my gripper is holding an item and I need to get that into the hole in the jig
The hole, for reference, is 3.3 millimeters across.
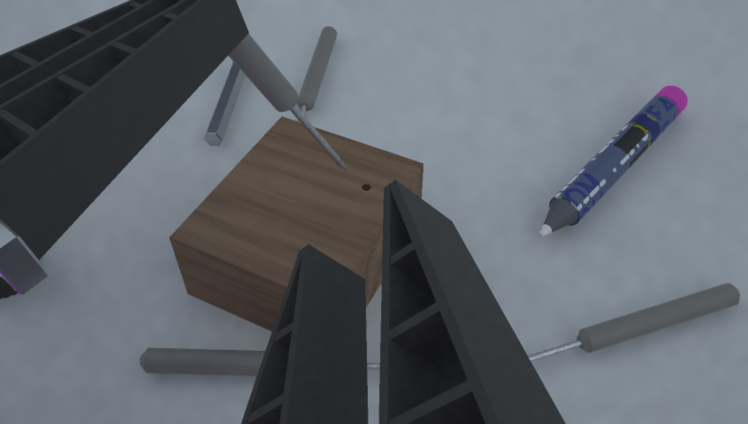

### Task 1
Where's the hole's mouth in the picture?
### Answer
[366, 187]
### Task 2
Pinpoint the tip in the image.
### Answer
[346, 171]
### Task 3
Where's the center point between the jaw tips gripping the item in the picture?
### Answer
[222, 2]
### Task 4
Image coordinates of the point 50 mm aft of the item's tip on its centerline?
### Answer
[264, 75]
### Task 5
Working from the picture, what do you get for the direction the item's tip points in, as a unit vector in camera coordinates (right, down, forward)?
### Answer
[0.43, 0.49, 0.76]
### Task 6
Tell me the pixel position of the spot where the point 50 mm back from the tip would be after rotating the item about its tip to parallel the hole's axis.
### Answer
[340, 42]
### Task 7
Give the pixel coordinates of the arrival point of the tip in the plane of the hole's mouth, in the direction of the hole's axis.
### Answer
[348, 193]
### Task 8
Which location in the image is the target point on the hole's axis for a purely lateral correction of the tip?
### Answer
[365, 164]
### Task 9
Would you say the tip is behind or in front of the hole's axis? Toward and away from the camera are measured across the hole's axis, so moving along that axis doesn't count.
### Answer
in front
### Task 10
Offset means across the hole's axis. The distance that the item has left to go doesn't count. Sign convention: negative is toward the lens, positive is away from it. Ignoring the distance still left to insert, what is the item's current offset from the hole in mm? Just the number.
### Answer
-3
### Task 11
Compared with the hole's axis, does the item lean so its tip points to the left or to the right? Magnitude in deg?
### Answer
right, 25.5 degrees
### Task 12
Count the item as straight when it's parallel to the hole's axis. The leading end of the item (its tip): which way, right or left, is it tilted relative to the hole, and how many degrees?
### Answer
Right, 25.5°
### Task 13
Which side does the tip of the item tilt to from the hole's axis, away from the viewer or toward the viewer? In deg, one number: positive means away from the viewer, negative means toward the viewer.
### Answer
9.0
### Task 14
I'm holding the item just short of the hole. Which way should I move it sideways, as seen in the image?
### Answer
Right.
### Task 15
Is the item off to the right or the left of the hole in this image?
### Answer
The left
